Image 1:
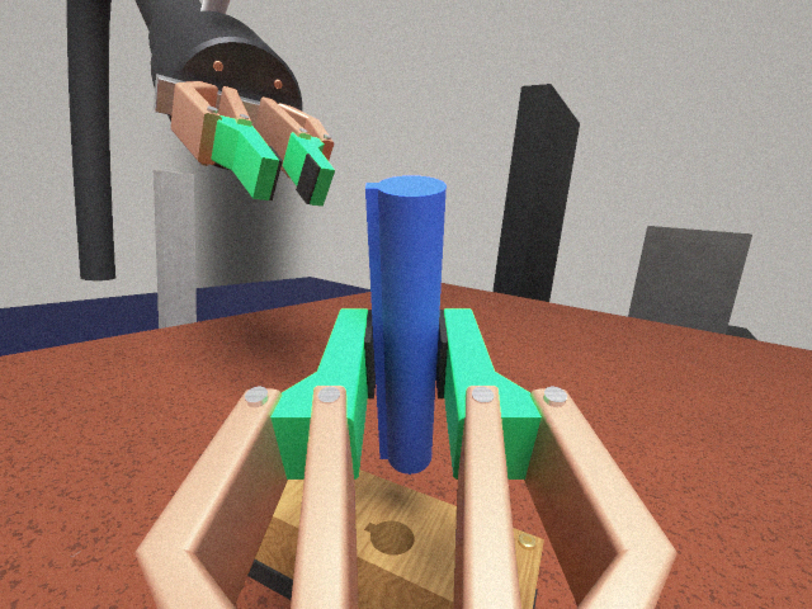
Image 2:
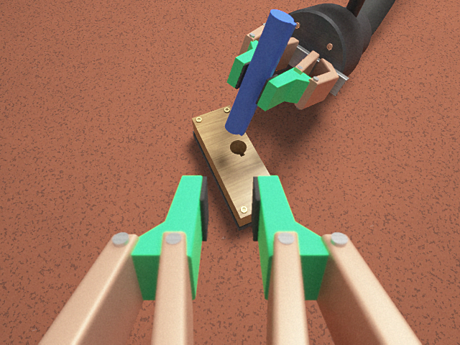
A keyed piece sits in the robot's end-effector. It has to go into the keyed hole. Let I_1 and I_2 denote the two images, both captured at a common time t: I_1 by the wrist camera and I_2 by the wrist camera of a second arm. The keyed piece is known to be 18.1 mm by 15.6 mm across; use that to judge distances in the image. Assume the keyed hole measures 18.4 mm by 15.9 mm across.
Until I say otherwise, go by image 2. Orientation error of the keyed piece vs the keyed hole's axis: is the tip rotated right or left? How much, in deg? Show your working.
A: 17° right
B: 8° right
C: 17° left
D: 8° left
Tip at (233, 128)
50 mm back along its center line: (255, 77)
If it were straight, that would be at (235, 85)
The difference has a component of 20.3 px right
At about 1.41 px/mm, that's 20.3 / 1.41 = 14.4 mm
Its upper end leans asin(14.4 / 50) = 17° that way, so its tip points left
=> C
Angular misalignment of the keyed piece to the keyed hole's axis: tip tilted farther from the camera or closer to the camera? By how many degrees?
Closer, 14°
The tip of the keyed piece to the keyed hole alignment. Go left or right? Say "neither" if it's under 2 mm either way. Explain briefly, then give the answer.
Tip at (233, 128), keyed hole at (238, 147)
Gap along the axis ≈ 30.9 mm
Pushed straight in, it lands at (232, 147)
Its miss has a component of 5.3 px left
Scale that way ≈ 1.07 px/mm
Offset = 5.3 / 1.07 = 5.0 mm
=> Right
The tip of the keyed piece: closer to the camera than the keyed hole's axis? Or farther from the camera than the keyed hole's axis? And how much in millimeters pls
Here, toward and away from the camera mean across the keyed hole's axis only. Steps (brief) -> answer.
Image 2: tip at (233, 128), keyed hole at (238, 147)
Image 1: tip at (409, 454), keyed hole at (392, 537)
Let g be the gap along the axis, d the offset away from image 2's camera, and s the offset to the right in image 2
s ≈ -5.0 mm
In image 2 it looks 15.8 mm out along the axis: 0.54 g + 0.84 d + 0.01 s = 15.8
In image 1 it looks 25.6 mm out along the axis: 0.74 g - 0.51 d - 0.44 s = 25.6
Solving: g = 30.9 mm, d = -1.0 mm
=> Closer, 1.0 mm
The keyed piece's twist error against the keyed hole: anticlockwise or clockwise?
The twist error is anticlockwise.
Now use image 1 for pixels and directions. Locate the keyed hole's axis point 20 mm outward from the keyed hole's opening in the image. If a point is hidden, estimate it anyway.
(397, 487)
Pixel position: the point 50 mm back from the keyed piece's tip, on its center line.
(410, 342)
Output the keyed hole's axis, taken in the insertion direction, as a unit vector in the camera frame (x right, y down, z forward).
[-0.09, 0.97, 0.21]
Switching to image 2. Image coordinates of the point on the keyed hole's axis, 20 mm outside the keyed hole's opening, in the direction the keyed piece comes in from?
(239, 134)
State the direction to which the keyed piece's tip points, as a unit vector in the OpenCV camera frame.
[-0.31, 0.62, 0.72]
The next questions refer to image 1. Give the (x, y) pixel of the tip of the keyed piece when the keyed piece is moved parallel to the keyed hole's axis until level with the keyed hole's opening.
(401, 529)
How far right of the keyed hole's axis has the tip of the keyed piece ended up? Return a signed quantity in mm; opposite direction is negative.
+3.1
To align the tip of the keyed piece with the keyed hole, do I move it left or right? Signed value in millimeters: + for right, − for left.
-3.1
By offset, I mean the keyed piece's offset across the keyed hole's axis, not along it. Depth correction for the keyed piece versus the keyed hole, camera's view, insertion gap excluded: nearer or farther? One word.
nearer
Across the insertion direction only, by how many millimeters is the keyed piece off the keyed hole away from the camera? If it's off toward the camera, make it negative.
+4.0 mm
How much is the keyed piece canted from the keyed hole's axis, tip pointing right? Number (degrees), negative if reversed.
+4
